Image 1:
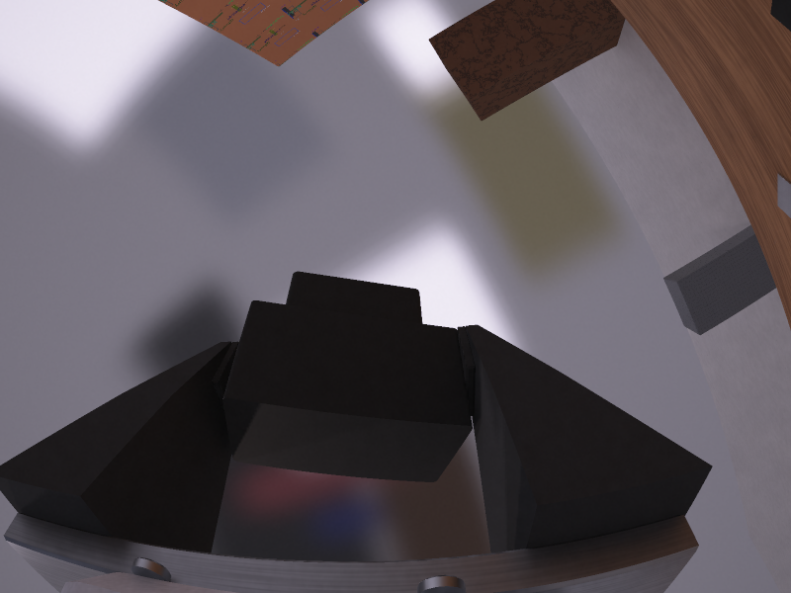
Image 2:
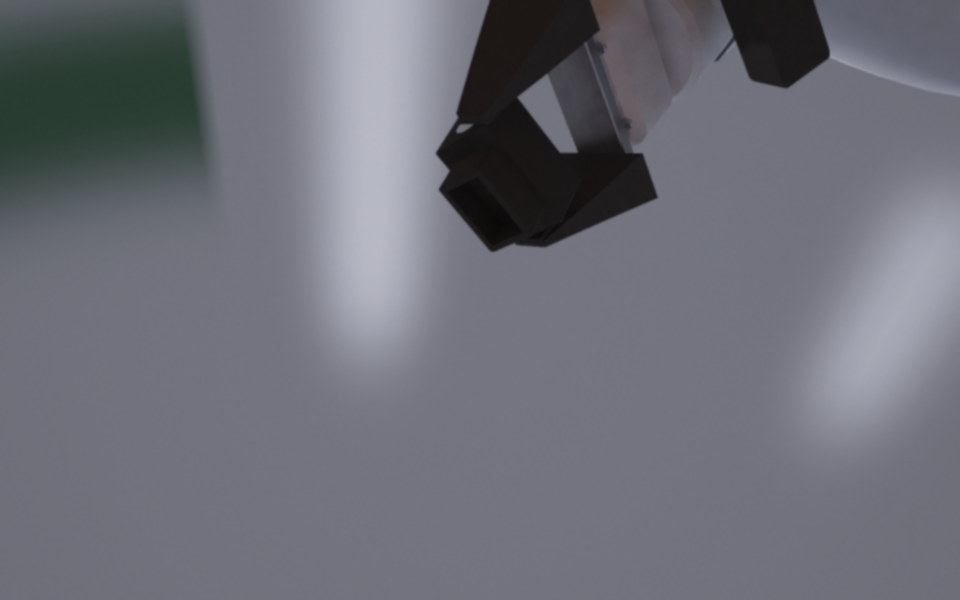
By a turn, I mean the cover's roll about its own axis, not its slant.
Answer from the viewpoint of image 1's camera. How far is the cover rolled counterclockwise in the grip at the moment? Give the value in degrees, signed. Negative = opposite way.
-17

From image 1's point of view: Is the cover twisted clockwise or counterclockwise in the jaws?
clockwise

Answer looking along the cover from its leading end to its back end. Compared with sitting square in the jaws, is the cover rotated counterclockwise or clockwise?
counterclockwise
